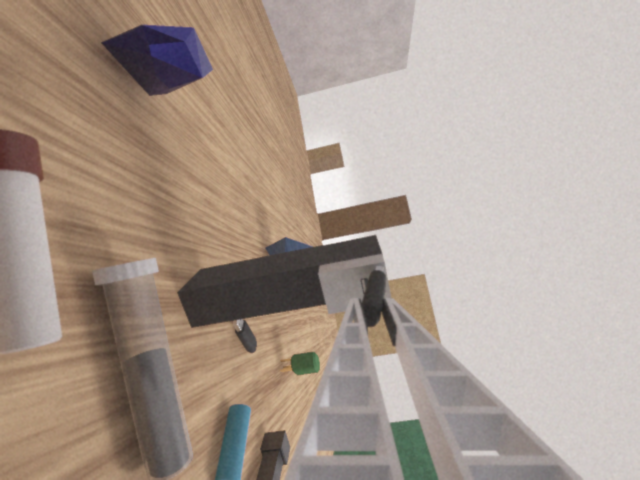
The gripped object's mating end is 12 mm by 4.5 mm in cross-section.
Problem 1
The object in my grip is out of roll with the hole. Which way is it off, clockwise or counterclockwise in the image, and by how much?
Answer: Clockwise, by 13°.
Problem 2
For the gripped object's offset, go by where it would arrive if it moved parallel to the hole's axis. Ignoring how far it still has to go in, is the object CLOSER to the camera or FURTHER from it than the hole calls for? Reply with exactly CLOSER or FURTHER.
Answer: CLOSER
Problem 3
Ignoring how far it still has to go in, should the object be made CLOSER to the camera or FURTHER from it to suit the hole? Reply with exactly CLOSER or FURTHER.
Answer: FURTHER
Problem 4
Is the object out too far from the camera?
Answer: No
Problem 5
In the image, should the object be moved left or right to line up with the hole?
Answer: Left
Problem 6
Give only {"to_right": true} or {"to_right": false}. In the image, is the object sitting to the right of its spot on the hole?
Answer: {"to_right": true}
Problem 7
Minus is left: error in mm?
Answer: 10.3 mm
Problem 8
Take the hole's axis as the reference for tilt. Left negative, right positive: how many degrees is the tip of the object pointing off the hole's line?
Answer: 12°
